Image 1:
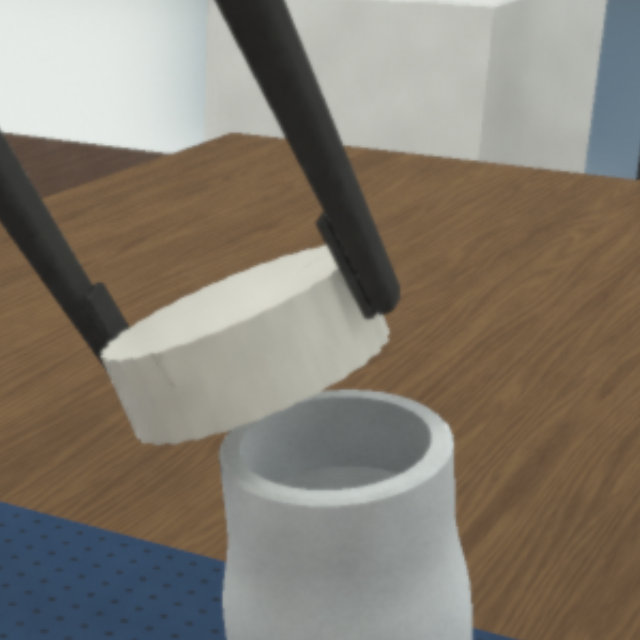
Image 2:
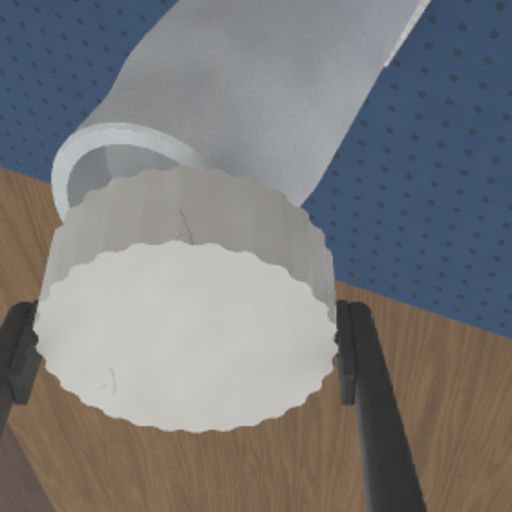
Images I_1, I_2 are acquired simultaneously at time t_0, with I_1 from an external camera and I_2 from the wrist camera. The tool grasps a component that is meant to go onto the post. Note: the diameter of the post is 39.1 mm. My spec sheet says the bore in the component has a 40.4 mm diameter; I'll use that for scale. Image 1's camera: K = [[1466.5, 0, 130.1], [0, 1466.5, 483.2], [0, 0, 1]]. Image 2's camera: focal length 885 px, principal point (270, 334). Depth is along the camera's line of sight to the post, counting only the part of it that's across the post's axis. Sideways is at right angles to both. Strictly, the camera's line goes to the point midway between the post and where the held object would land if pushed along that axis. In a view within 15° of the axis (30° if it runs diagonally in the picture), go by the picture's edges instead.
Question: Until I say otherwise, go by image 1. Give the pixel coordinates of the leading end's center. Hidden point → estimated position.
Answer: (261, 382)

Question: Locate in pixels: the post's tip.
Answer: (334, 441)

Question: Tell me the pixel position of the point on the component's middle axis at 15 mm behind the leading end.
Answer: (226, 301)

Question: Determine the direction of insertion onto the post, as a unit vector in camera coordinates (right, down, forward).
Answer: [0.13, 0.86, 0.50]

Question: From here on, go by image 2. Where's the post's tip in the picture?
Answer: (149, 224)

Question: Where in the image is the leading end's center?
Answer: (193, 276)

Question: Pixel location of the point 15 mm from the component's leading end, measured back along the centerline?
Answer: (187, 348)

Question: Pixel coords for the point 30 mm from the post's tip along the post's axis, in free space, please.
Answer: (62, 343)

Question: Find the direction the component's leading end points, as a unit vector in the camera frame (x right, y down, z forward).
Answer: [0.00, -0.77, 0.64]

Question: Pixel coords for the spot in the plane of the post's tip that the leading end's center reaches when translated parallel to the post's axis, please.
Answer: (216, 240)

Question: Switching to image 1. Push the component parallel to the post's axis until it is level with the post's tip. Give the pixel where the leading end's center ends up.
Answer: (265, 432)

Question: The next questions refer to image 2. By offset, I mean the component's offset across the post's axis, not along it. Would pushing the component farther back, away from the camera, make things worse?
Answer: No

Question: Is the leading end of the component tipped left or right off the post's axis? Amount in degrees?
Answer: Left, 20°

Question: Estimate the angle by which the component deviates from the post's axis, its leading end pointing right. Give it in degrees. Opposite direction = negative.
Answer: -20

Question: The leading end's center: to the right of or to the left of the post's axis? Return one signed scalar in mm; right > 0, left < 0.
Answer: 10.8

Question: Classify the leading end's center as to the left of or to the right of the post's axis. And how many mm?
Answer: Right, 10.8 mm

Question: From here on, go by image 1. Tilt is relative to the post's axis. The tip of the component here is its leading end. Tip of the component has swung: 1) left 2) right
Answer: 2

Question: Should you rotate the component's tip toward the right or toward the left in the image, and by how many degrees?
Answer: Toward the left, 17°
